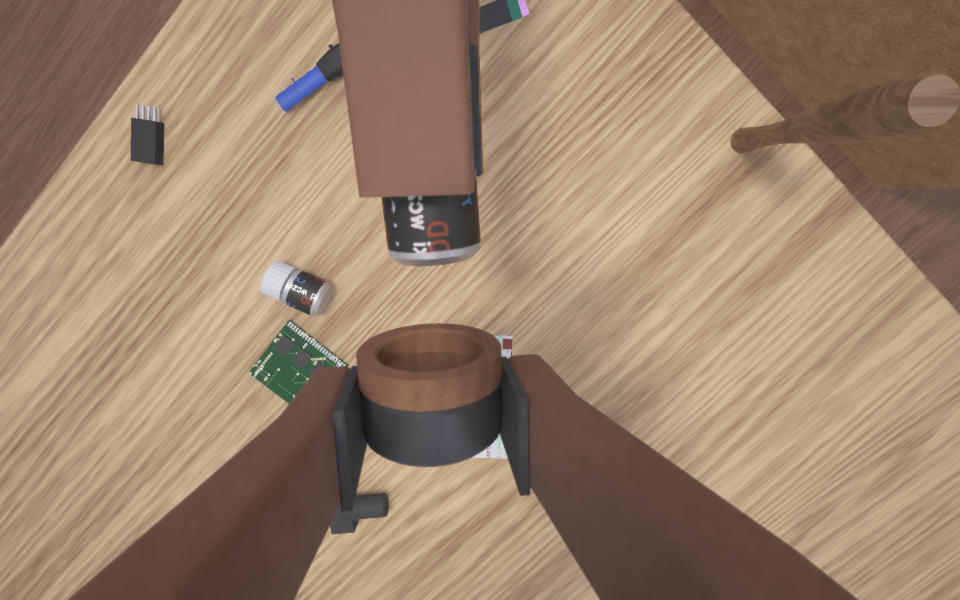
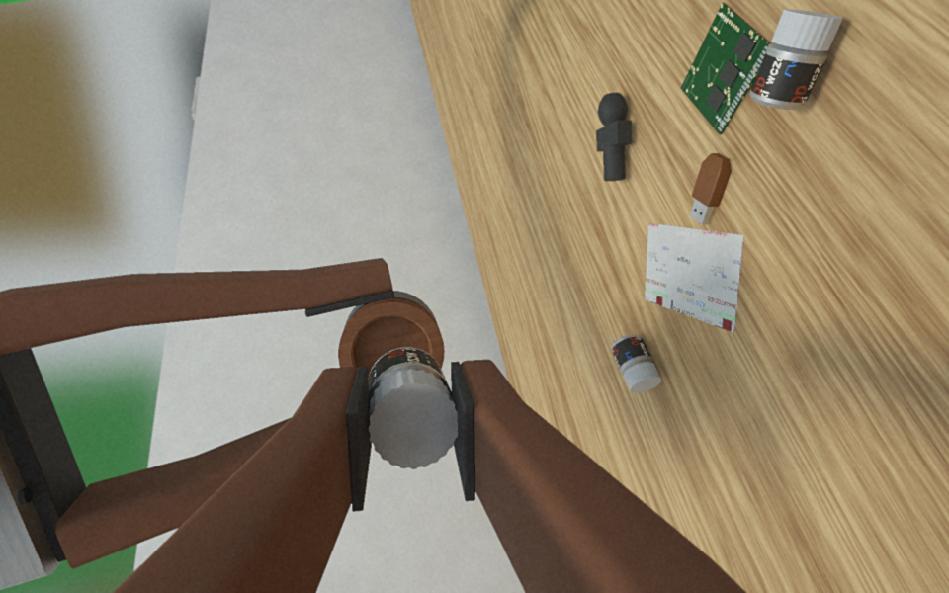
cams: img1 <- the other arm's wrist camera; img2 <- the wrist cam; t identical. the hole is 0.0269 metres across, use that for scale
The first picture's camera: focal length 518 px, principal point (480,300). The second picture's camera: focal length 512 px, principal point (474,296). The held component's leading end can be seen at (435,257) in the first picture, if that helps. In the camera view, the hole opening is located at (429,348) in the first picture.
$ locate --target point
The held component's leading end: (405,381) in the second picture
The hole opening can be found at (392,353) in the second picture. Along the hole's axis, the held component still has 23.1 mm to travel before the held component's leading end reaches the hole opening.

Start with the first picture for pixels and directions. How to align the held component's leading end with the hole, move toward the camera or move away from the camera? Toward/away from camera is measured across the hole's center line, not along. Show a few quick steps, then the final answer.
The first picture: leading end at (435,257), hole at (429,348)
The second picture: leading end at (405,381), hole at (392,353)
Let g be the gap along the axis, d the offset away from the first picture's camera, and s the offset to the right in the first picture
s ≈ 2.6 mm
In the first picture it looks 22.7 mm out along the axis: 0.92 g + 0.39 d = 22.7
In the second picture it looks 4.0 mm across the axis (right is positive): 0.98 d + 0.18 s = 4.0
Solving: g = 23.1 mm, d = 3.6 mm
Final answer: Toward
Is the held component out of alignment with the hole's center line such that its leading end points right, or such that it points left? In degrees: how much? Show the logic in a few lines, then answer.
Leading end at (435,257)
10 mm back along its center line: (432,218)
If it were straight, that would be at (433,218)
The difference has a component of 1.9 px left
At about 4.05 px/mm, that's 1.9 / 4.05 = 0.5 mm
Its rear end leans asin(0.5 / 10) = 3° that way, so its leading end points right
Final answer: 3° right
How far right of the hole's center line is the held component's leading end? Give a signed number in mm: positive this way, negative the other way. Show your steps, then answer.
Leading end at (435,257), hole at (429,348)
Gap along the axis ≈ 23.1 mm
Pushed straight in, it lands at (439,342)
Its miss has a component of 10.1 px right
Scale that way ≈ 3.81 px/mm
Offset = 10.1 / 3.81 = 2.7 mm
Final answer: 2.7
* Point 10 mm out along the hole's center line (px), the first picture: (427,311)
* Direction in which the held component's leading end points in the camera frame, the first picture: [0.07, 0.96, 0.27]
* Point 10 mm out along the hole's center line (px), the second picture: (392,362)
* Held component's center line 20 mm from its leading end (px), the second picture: (410,403)
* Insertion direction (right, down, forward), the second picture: [-0.16, -0.20, 0.97]
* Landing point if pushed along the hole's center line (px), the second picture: (403,358)
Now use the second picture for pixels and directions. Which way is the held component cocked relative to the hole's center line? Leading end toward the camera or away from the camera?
Away
